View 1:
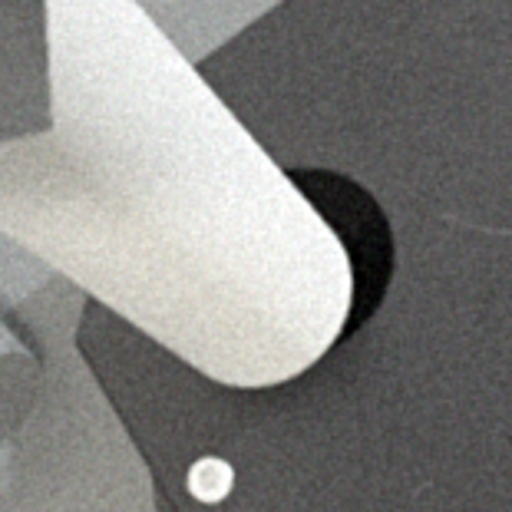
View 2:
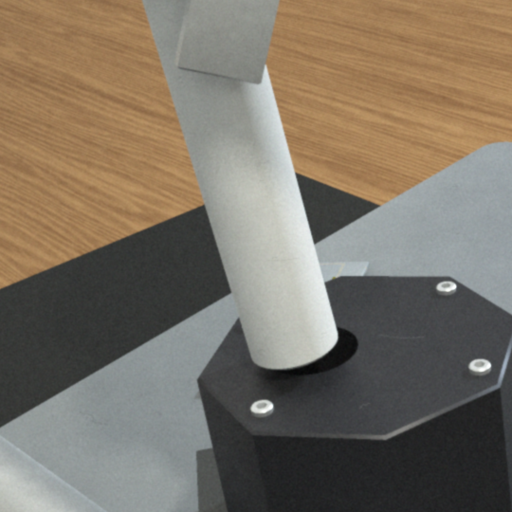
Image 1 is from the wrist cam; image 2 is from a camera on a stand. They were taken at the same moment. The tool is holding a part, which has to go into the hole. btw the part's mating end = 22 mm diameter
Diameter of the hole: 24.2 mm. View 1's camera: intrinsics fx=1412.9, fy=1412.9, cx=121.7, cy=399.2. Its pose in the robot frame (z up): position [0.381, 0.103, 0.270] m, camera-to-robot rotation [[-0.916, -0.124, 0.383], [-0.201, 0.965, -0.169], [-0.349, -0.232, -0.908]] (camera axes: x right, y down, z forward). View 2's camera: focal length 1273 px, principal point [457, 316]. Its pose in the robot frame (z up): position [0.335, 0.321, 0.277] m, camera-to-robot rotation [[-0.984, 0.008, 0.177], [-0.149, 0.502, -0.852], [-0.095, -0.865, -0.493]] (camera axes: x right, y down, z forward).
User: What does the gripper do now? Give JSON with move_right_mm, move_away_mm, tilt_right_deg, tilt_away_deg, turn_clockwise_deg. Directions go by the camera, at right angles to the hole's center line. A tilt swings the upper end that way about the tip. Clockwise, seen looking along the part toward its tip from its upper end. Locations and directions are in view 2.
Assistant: {"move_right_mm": 3.8, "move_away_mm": 5.0, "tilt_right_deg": 5, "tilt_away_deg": -2, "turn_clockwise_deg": 0}

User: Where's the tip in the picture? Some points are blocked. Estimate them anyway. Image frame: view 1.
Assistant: [261, 297]

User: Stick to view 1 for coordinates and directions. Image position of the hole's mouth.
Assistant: [293, 261]

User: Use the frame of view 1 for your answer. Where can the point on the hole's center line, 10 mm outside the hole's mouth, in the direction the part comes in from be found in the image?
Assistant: [272, 233]

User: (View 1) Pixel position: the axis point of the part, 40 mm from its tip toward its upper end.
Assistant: [111, 162]

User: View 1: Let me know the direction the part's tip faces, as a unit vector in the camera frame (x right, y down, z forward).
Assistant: [0.43, 0.25, 0.87]

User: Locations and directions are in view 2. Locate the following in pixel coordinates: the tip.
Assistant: [295, 348]

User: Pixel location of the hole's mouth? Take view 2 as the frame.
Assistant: [311, 349]

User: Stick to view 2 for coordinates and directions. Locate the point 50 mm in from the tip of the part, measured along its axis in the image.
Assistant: [242, 163]

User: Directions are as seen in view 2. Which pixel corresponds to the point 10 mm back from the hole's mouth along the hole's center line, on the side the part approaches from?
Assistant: [305, 315]

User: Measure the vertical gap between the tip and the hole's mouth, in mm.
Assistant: 4.0 mm

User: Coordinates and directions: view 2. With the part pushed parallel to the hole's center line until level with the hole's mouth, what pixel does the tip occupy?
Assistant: [298, 362]

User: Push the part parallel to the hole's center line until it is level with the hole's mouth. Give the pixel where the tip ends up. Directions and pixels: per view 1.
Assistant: [269, 307]

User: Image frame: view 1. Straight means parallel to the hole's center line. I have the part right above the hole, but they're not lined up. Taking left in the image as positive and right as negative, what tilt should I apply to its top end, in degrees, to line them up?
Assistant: -5°
